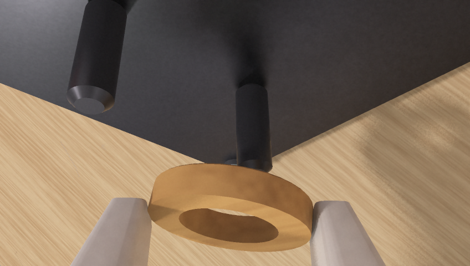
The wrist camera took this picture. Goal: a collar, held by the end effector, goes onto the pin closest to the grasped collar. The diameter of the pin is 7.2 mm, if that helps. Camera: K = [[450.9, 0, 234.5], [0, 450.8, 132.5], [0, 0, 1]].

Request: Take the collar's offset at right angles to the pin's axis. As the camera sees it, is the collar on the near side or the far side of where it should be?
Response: the near side
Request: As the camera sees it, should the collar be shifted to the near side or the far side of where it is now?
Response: the far side
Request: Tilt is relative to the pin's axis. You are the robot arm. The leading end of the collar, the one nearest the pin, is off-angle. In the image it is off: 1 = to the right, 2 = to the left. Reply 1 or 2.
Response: 1
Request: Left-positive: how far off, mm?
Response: 4.4 mm
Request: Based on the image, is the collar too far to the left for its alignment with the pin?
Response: Yes
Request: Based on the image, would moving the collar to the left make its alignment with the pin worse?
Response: Yes
